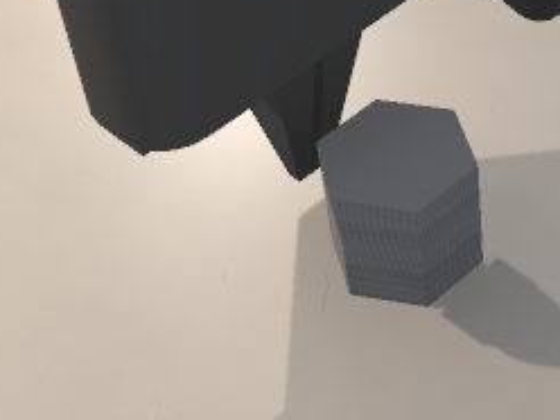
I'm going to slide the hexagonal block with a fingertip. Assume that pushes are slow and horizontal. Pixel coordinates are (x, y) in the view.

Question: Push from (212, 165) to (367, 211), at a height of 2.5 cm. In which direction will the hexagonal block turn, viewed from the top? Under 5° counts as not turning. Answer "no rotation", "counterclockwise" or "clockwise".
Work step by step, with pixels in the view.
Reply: In the view, it goes mostly right.
The center of mass is at (401, 202). Projected to the push's height, it's at (400, 190).
The push's line passes below the center of mass.
Pushing right, below the center of mass, turns it counterclockwise.
Answer: counterclockwise
